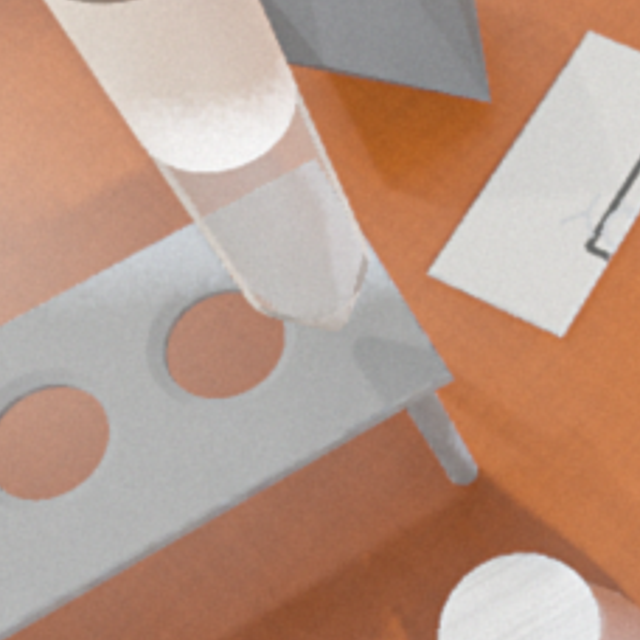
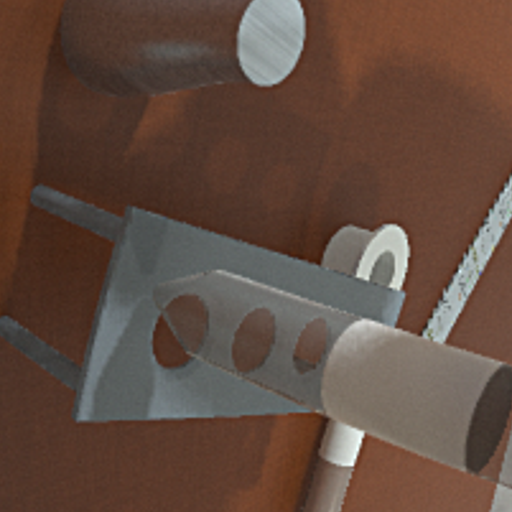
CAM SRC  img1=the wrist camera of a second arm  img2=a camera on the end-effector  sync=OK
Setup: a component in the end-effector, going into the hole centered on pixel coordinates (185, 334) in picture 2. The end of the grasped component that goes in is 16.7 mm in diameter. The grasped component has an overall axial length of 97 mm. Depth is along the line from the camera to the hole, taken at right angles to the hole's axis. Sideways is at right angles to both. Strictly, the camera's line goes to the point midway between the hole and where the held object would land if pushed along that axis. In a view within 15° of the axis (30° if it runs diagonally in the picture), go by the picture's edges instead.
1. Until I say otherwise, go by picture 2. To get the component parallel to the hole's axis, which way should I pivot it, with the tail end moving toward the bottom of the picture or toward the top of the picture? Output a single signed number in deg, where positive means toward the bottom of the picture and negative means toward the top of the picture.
2
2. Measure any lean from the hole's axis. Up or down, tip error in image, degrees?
Down 2°
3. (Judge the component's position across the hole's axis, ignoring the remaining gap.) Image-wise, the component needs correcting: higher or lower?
Lower
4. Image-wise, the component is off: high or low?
High
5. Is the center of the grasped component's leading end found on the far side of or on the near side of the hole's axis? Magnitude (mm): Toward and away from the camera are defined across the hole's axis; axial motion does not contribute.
16.5 mm to the near side
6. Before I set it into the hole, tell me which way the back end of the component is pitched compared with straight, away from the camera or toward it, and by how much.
Toward the camera by 3°
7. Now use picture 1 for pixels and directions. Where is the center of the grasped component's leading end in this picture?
(333, 318)
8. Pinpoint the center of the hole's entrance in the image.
(221, 339)
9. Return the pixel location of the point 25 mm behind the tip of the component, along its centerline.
(279, 221)
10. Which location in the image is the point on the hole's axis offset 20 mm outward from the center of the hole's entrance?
(159, 268)
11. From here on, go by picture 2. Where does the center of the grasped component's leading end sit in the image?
(160, 293)
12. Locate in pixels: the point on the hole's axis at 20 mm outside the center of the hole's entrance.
(250, 366)
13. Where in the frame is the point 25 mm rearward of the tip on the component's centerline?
(248, 329)
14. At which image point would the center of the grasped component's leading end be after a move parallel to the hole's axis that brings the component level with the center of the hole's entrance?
(147, 287)
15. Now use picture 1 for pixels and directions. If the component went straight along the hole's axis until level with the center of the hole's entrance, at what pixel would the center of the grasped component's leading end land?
(342, 331)
